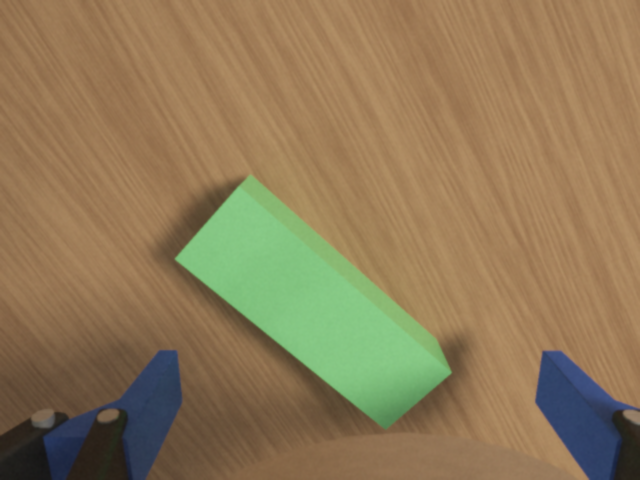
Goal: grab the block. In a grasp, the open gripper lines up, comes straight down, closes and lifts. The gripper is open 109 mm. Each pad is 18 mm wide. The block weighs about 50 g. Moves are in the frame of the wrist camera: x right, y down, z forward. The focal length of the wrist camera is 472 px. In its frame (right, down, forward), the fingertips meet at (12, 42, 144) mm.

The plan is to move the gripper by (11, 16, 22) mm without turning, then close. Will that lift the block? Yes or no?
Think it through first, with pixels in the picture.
Open fingertips: (228, 403) and (539, 404)
Their height above the table: 10 mm
Way in: clear.
The fingers overlap it by 11 mm from their tips.
They meet a corner or a slope.
That's too steep for friction to hold.
Answer: No
